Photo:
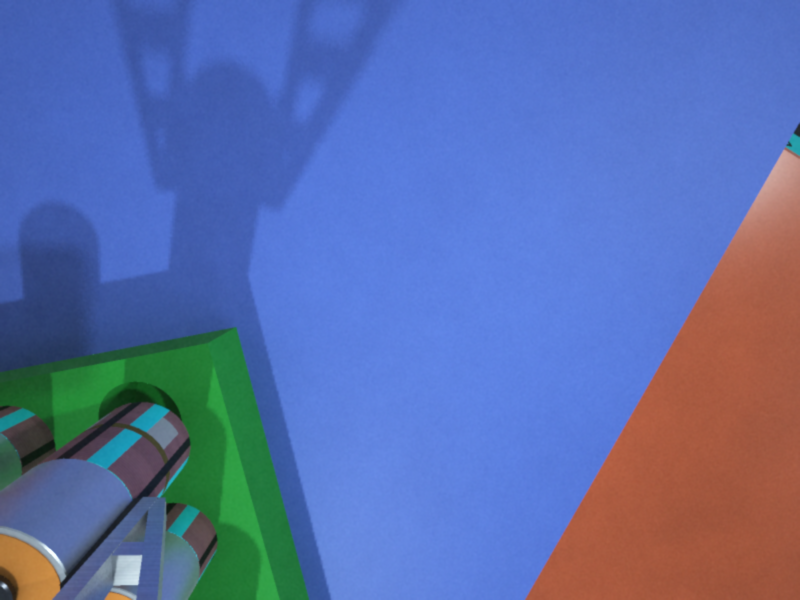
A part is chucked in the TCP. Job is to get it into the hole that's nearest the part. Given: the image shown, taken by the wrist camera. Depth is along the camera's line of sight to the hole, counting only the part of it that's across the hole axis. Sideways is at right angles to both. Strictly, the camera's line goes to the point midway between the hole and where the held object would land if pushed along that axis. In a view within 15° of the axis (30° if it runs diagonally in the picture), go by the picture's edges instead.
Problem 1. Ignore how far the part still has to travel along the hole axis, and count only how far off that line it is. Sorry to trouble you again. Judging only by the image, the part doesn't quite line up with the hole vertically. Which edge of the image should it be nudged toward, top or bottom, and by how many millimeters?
Top, 6.0 mm
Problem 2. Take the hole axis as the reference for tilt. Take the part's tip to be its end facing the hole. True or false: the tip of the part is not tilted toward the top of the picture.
False
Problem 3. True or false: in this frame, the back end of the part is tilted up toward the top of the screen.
False
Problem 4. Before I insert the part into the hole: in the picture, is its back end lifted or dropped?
Dropped
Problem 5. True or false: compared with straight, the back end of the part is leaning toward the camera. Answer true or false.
true
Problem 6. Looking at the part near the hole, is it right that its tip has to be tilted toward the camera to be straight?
Yes
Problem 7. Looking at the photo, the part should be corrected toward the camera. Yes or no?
No
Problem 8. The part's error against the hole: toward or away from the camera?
Toward
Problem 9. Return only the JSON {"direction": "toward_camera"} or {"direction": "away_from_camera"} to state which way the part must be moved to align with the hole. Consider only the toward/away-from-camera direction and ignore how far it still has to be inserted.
{"direction": "away_from_camera"}
